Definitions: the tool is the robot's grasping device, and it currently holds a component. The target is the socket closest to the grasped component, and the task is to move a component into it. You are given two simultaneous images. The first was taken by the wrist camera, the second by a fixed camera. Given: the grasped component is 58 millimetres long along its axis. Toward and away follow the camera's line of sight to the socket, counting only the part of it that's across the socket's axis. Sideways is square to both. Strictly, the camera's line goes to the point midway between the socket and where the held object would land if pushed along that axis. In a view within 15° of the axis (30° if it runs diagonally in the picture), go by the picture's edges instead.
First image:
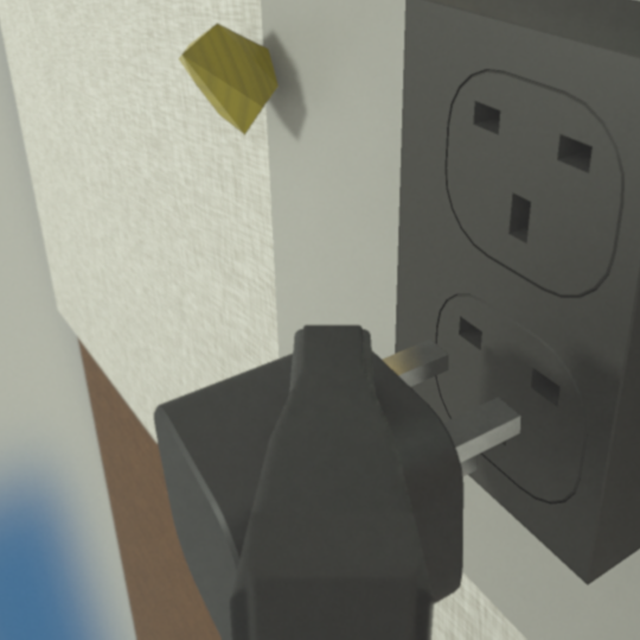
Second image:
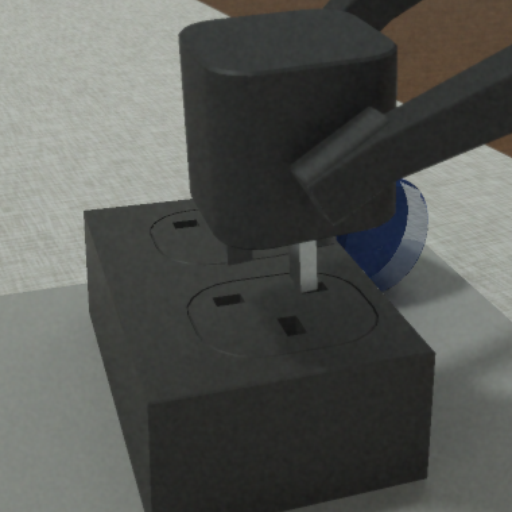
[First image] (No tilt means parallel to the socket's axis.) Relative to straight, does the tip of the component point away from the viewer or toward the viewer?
toward
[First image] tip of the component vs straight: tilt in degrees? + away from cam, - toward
-5°
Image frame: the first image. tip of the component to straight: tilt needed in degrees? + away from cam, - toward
+5°
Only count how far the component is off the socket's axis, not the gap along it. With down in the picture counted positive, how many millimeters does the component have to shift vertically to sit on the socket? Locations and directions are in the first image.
-1.8 mm
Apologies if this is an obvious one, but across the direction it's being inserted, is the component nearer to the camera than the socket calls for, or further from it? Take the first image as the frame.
nearer
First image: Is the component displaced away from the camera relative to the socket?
No
